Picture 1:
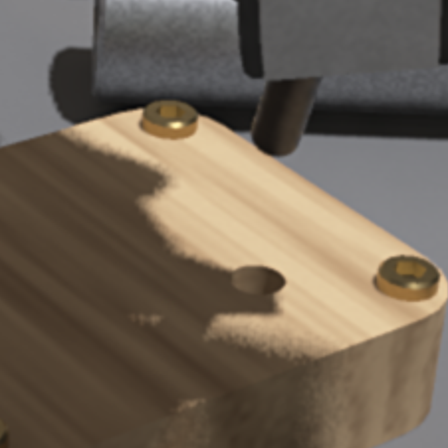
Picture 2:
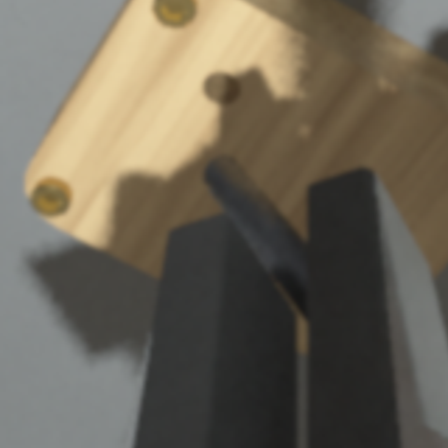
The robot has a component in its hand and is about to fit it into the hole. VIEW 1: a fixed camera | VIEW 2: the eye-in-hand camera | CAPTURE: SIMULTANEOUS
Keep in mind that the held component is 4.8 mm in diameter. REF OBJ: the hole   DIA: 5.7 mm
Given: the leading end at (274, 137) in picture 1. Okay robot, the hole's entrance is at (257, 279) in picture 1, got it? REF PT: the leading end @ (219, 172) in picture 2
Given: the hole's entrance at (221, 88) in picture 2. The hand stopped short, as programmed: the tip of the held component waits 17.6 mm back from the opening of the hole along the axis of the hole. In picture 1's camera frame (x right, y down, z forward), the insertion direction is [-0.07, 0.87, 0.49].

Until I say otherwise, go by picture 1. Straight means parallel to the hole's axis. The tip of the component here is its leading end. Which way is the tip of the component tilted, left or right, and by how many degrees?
Left, 6 degrees
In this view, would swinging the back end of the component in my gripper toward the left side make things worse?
No
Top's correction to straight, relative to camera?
32° away from the camera.
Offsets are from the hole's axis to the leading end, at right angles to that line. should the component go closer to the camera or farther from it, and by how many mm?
farther from the camera, 2.5 mm
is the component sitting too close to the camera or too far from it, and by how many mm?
too close to the camera, 2.5 mm
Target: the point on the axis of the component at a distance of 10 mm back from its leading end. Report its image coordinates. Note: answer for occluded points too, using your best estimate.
(292, 85)
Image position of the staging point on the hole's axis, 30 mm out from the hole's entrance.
(285, 9)
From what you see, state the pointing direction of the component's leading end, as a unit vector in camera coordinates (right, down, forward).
[-0.12, 0.46, 0.88]
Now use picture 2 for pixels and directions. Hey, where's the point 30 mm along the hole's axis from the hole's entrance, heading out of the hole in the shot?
(182, 259)
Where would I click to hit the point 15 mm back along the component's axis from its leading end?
(267, 230)
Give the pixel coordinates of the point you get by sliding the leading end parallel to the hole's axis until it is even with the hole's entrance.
(237, 83)
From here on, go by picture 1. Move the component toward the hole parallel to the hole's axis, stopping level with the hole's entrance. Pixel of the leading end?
(258, 292)
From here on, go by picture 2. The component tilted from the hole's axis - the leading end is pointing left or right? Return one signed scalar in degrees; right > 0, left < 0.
-25
